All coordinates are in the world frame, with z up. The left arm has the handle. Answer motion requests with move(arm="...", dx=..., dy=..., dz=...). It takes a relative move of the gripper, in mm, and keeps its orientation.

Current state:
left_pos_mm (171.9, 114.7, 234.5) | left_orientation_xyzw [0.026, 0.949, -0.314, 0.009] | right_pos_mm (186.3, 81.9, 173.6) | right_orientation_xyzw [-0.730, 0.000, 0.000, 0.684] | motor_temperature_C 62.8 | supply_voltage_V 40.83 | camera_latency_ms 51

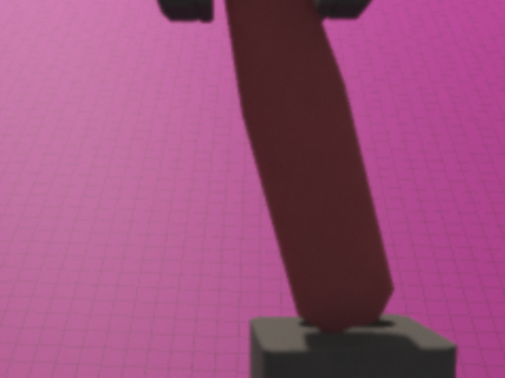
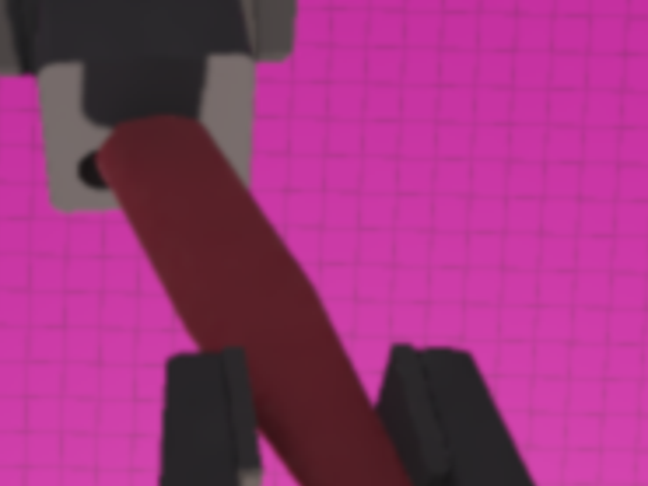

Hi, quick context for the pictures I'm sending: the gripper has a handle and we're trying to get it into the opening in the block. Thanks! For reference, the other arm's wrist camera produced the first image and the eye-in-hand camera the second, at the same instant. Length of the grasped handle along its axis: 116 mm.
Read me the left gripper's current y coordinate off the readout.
114.7 mm
